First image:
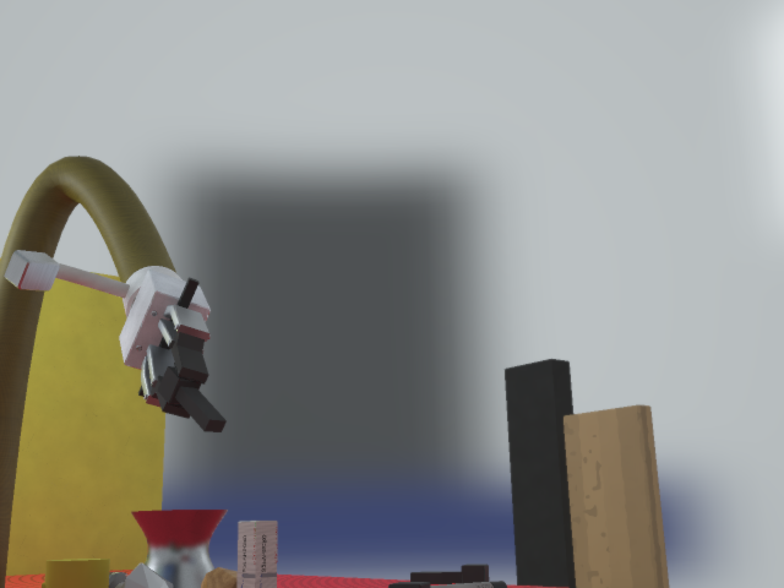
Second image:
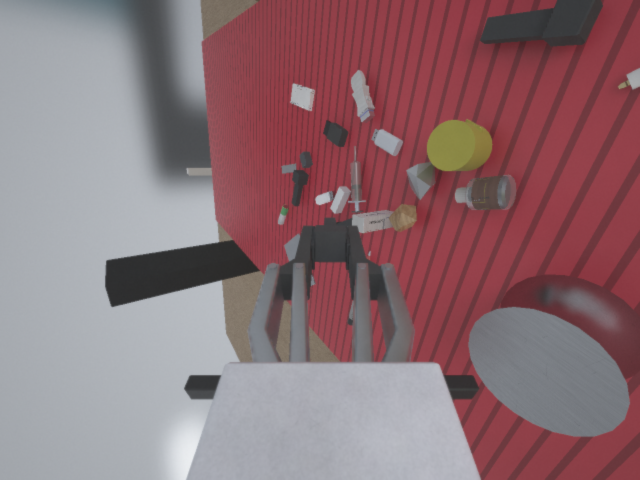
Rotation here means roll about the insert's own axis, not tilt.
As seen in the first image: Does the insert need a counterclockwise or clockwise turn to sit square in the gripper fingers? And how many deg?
0°
